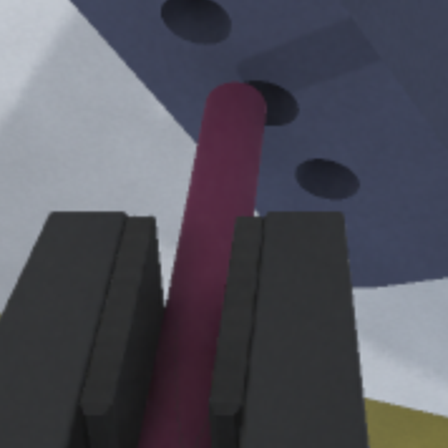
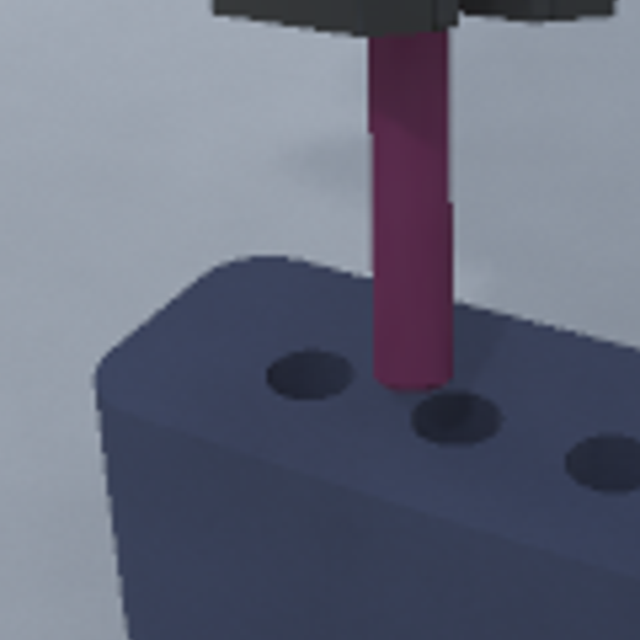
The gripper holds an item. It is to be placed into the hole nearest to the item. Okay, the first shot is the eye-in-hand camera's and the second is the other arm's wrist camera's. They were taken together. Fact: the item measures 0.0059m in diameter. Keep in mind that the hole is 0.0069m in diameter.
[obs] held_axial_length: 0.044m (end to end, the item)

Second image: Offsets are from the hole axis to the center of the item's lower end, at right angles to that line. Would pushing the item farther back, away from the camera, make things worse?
Yes
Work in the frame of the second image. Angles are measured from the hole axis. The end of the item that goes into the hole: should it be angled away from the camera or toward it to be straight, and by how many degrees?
Away from the camera, 19°
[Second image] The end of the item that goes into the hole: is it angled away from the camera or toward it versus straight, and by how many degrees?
Toward the camera, 19°
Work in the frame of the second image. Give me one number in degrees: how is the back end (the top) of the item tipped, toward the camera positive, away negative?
-19°
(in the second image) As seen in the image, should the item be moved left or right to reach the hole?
Right
